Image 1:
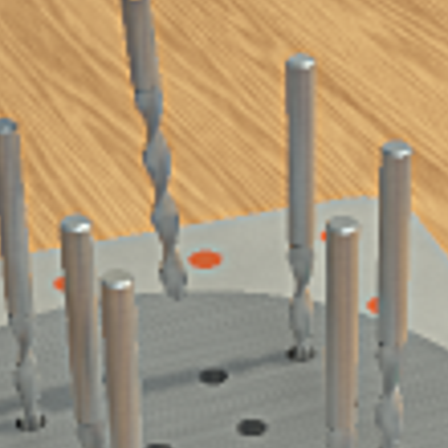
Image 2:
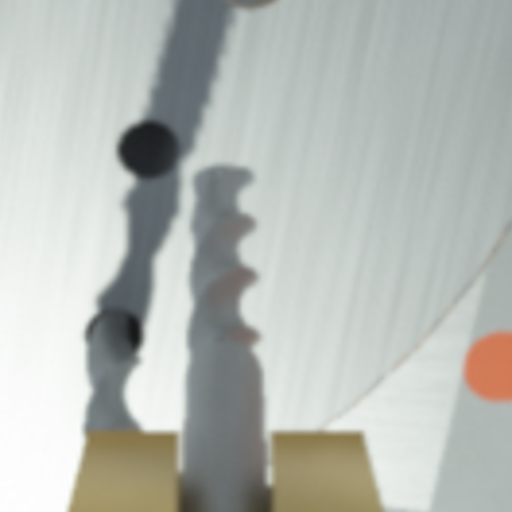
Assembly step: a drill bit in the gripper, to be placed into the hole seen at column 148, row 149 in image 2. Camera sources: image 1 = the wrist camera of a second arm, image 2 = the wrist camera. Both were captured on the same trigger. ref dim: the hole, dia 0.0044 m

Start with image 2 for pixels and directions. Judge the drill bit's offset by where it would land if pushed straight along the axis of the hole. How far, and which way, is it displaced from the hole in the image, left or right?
5.0 mm right
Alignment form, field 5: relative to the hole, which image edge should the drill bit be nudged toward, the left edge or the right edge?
Left edge
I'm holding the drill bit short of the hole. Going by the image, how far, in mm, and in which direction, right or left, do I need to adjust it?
5.0 mm, left
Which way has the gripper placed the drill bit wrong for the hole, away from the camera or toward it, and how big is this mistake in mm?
Toward the camera, 3.0 mm.
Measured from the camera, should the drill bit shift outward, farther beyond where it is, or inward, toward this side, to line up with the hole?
Outward
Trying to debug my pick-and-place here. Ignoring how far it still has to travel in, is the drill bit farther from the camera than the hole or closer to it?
Closer
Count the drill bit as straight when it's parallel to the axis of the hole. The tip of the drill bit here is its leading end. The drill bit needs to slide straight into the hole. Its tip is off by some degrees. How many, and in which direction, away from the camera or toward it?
6 degrees, away from the camera.
